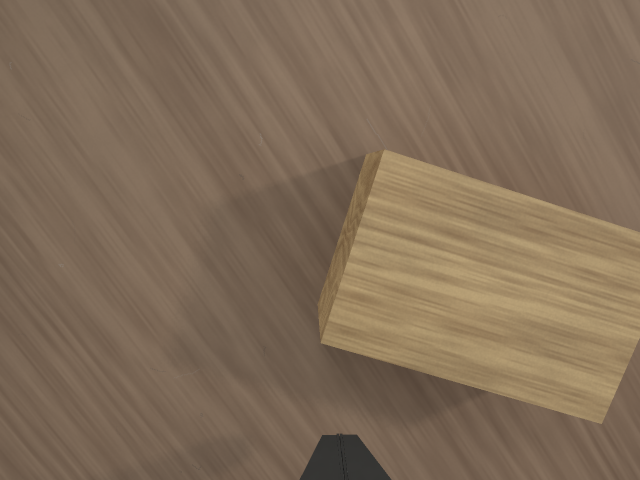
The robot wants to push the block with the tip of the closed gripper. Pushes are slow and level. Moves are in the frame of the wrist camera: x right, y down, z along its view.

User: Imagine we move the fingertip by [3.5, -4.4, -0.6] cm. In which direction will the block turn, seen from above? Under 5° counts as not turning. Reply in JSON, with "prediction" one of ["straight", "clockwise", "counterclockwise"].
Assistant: {"prediction": "straight"}
